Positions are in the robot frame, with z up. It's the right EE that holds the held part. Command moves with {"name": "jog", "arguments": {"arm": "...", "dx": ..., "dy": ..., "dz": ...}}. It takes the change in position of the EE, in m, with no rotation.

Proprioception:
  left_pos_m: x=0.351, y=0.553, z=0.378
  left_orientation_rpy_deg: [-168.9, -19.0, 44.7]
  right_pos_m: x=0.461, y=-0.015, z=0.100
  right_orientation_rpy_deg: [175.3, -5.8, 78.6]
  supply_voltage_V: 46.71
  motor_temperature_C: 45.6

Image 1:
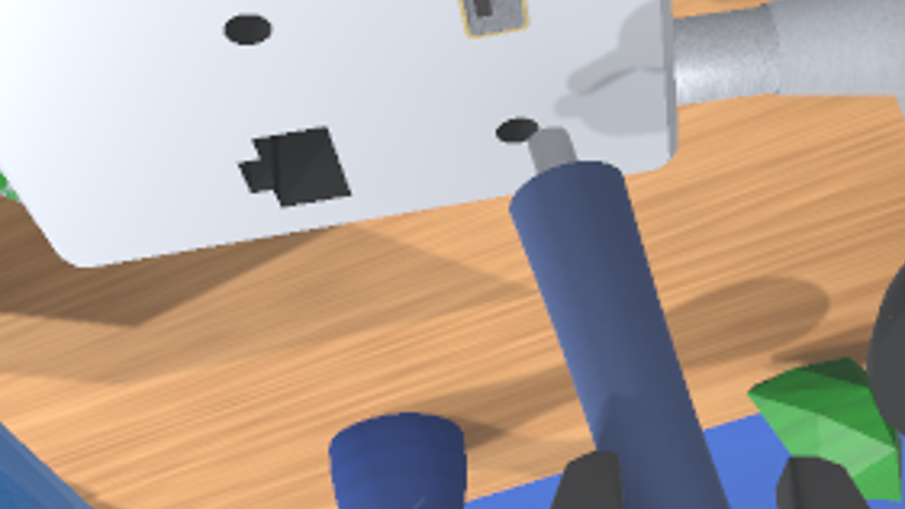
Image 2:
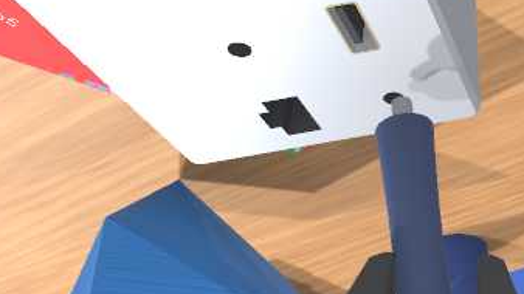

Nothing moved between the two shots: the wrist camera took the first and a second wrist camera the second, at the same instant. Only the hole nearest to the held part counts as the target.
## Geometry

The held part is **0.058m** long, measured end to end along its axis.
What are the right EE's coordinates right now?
x=0.461, y=-0.015, z=0.100

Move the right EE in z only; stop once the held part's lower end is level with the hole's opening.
{"name": "jog", "arguments": {"arm": "right", "dx": 0.000, "dy": 0.000, "dz": -0.004}}
